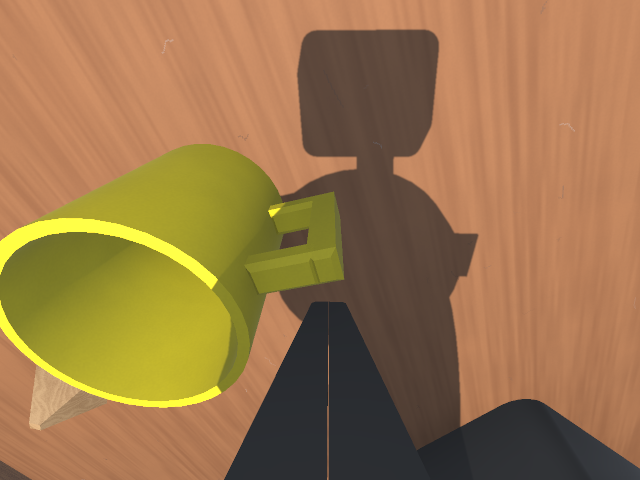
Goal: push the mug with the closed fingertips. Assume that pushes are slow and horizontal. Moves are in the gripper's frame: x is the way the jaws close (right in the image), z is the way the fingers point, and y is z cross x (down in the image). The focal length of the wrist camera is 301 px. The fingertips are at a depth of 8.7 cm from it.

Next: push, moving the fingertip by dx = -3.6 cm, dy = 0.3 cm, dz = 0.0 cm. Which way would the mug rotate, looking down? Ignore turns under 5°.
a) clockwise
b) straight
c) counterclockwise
b

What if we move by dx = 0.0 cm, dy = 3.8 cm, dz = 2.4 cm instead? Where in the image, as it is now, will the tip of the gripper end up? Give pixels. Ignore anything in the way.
(328, 336)

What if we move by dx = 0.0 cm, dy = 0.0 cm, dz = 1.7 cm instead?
(328, 271)

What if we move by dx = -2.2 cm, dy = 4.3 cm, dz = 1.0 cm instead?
(272, 372)

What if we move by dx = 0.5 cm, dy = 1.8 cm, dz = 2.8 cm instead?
(340, 291)

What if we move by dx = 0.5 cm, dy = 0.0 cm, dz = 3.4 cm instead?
(341, 246)

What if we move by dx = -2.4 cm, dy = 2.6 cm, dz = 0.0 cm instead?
(256, 365)

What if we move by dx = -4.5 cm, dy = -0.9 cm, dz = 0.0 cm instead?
(168, 279)

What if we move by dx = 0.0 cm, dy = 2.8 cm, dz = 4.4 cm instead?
(328, 286)
